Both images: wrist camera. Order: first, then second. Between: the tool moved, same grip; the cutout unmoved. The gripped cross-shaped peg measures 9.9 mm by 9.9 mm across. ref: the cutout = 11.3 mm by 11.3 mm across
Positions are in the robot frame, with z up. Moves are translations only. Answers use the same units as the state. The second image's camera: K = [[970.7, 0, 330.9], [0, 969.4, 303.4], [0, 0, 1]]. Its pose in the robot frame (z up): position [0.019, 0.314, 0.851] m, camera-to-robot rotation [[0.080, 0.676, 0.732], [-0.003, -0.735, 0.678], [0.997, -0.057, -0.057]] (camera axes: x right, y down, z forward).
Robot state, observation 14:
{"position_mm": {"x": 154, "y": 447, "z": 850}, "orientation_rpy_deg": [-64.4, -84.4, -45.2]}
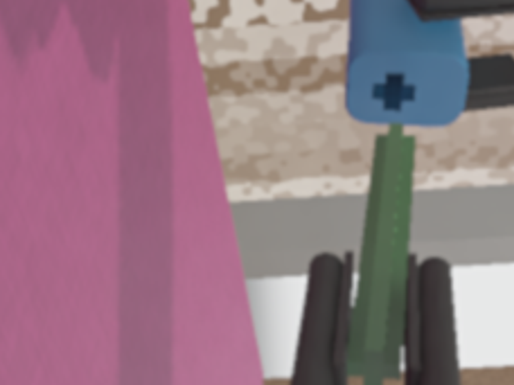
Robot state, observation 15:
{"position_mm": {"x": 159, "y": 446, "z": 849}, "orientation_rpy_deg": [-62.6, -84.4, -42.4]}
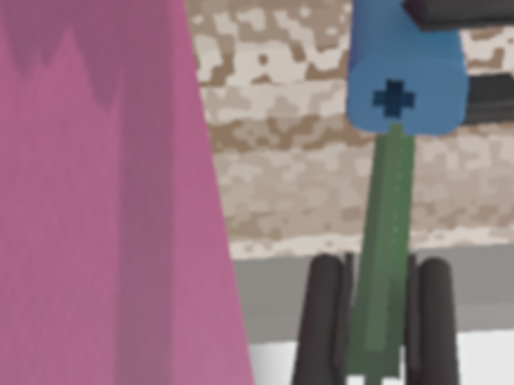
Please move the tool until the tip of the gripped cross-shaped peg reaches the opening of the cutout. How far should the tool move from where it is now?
{"x": 5, "y": 25, "z": 1}
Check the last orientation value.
[-62.6, -84.4, -42.4]
